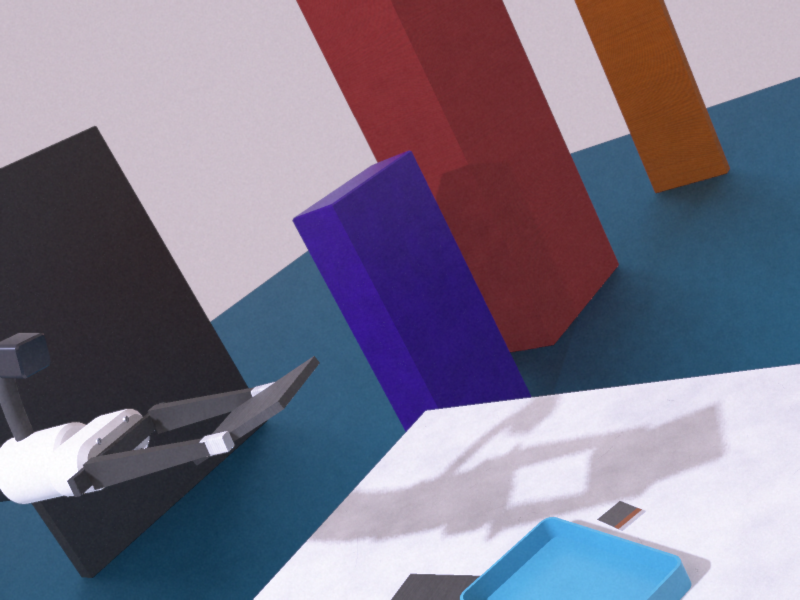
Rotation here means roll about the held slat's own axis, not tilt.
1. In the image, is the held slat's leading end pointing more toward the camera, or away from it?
Toward
